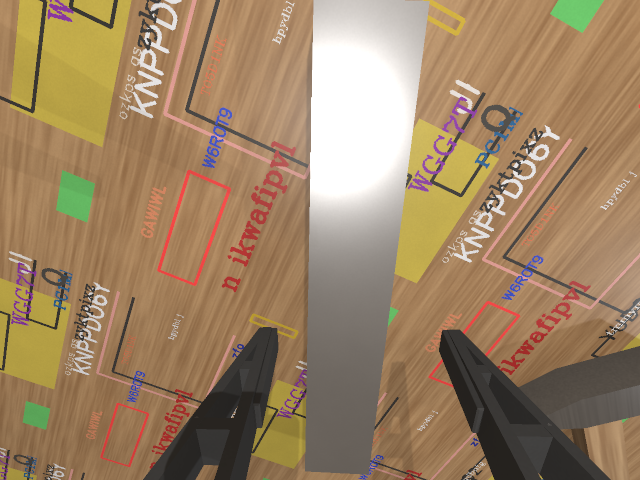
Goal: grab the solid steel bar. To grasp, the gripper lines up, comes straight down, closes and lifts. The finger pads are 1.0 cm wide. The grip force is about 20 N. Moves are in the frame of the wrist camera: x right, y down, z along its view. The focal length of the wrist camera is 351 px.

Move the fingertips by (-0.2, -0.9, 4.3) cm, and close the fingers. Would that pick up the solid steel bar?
Yes

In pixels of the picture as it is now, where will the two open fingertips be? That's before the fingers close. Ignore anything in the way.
(283, 296) and (405, 297)
